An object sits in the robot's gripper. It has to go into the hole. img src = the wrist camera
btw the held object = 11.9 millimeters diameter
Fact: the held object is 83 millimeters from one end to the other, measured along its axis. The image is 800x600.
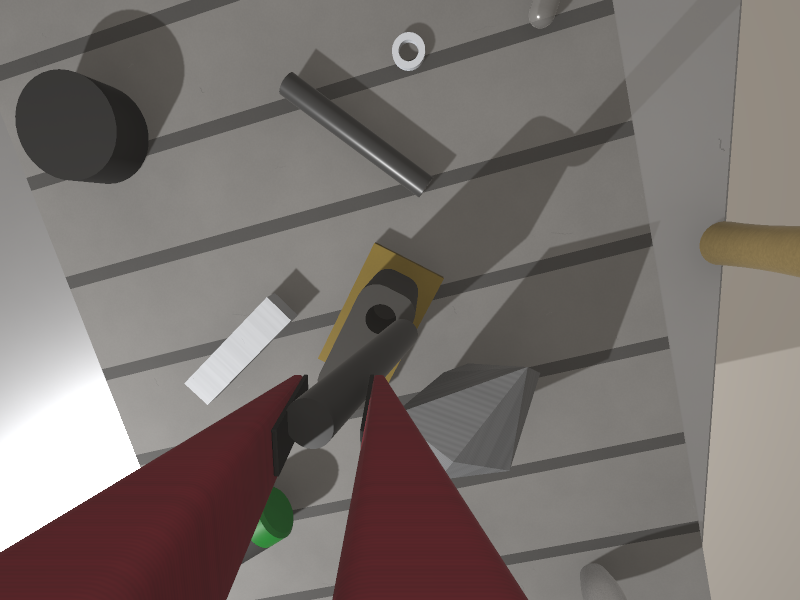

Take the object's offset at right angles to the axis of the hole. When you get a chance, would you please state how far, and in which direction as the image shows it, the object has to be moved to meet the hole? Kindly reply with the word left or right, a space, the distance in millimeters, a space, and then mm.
left 9 mm

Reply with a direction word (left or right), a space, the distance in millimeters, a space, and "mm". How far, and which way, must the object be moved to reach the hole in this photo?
left 9 mm

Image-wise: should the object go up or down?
Up

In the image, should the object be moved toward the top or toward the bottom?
Top

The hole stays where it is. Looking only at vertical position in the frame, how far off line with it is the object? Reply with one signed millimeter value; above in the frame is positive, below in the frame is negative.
-5 mm

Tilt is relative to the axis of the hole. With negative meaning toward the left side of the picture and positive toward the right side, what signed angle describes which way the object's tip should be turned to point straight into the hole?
-11°

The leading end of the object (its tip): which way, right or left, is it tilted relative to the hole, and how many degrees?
Right, 11°

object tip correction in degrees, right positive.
-11
